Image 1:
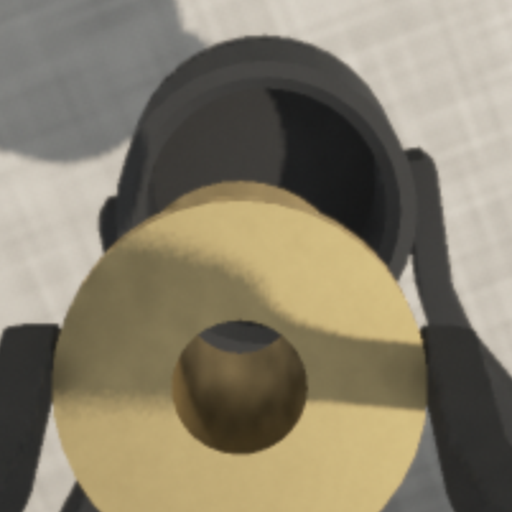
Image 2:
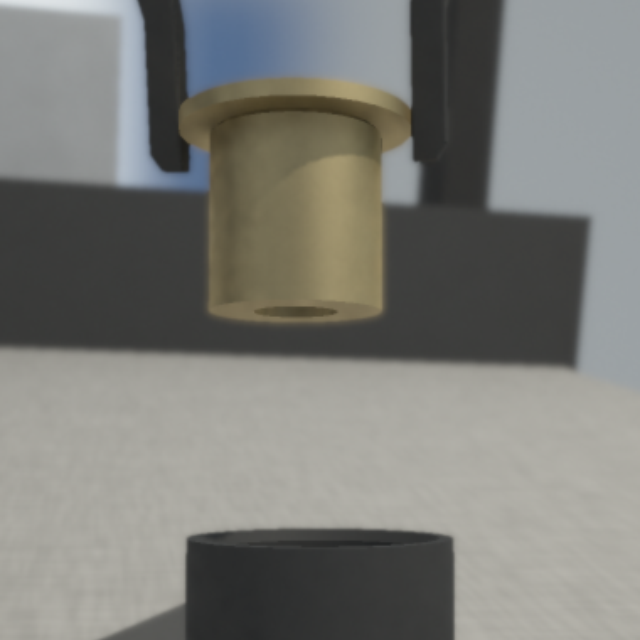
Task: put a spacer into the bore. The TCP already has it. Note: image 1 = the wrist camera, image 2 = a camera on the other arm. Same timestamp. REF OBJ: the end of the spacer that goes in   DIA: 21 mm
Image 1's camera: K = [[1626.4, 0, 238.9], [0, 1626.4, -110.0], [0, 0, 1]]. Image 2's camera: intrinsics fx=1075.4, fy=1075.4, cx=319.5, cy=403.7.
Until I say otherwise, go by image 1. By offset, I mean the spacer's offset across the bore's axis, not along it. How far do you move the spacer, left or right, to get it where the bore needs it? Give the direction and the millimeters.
3 mm right
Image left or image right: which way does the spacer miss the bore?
Image left
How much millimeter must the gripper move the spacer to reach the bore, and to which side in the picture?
3 mm to the right
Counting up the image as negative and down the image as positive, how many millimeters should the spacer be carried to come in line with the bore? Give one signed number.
-1 mm
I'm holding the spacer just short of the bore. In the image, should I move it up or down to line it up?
up
